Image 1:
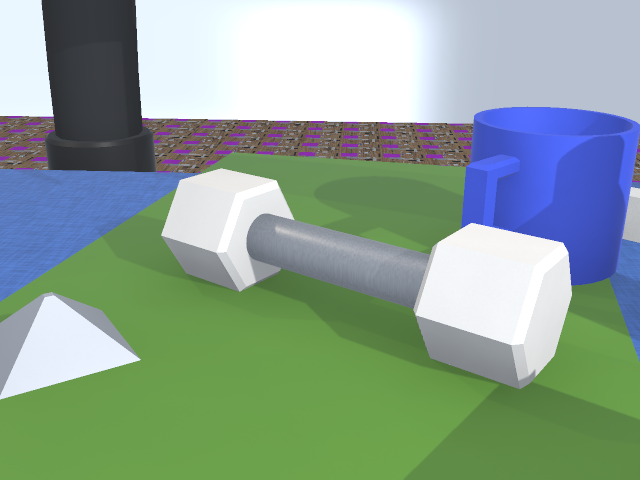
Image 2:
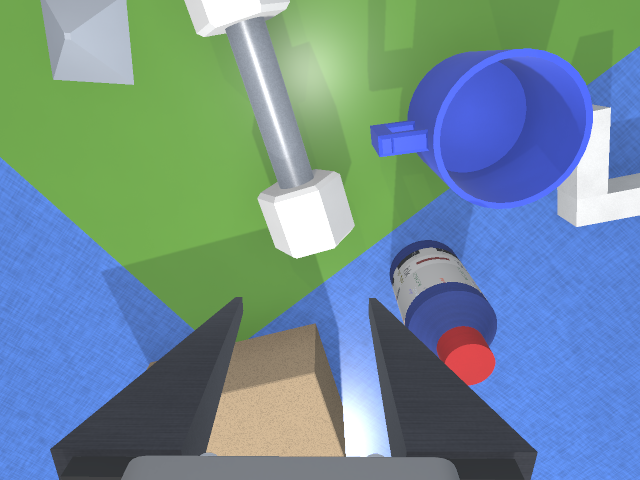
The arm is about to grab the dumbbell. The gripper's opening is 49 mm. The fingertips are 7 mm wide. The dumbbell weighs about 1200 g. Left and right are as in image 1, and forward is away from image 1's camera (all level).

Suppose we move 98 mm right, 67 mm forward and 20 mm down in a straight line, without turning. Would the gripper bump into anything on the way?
No
